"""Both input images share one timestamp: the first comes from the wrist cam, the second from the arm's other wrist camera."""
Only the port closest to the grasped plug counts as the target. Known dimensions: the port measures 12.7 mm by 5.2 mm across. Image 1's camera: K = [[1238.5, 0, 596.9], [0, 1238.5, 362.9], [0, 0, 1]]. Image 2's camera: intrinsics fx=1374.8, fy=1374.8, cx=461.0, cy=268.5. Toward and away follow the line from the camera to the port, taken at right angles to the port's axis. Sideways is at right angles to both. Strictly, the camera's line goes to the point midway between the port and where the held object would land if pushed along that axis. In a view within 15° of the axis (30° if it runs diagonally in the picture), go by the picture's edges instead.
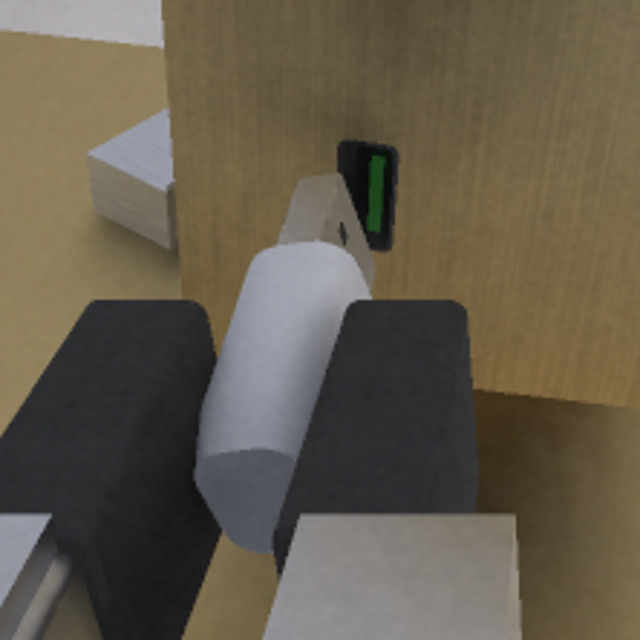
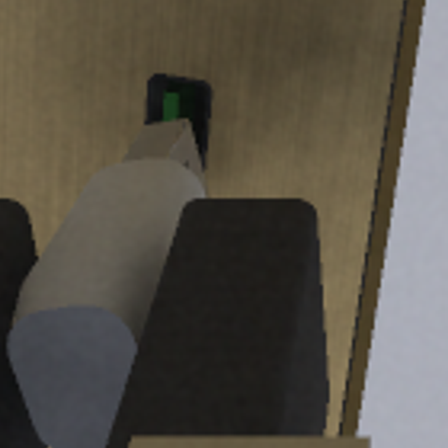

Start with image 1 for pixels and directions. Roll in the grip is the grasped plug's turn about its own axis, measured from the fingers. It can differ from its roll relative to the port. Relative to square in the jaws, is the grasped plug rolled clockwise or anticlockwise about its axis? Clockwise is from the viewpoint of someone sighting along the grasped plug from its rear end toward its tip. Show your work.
Across its tip, its midline runs from (316, 227) to (359, 221)
Square in the fingers, that would run from (315, 224) to (360, 224)
So it's rolled about 10° anticlockwise
So: Anticlockwise
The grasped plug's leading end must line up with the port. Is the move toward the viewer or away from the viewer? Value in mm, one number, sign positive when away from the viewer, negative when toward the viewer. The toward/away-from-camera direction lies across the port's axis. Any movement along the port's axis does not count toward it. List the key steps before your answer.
Image 1: tip at (338, 224), port at (366, 197)
Image 2: tip at (182, 181), port at (175, 143)
Let g be the gap along the axis, d the offset away from image 1's camera, and s the offset to the right in image 1
s ≈ -2.1 mm
In image 1 it looks 3.3 mm out along the axis: 0.59 g + 0.81 d + 0.01 s = 3.3
In image 2 it looks 2.8 mm out along the axis: 0.4 g - 0.9 d + 0.19 s = 2.8
Solving: g = 6.5 mm, d = -0.7 mm
So: 0.7
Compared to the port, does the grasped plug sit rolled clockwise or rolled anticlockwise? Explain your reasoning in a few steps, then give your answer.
Across its tip, its midline runs from (316, 227) to (359, 221)
Matched to the port, that would run from (315, 221) to (360, 227)
So it's rolled about 19° anticlockwise
So: Anticlockwise
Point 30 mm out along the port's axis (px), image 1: (318, 395)
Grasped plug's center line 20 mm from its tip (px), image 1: (303, 357)
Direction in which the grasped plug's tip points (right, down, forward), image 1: [0.00, -0.67, 0.74]
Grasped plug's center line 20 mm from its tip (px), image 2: (136, 275)
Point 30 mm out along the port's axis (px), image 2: (102, 280)
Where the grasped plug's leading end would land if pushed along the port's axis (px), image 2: (194, 156)
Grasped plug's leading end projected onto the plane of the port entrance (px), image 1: (348, 187)
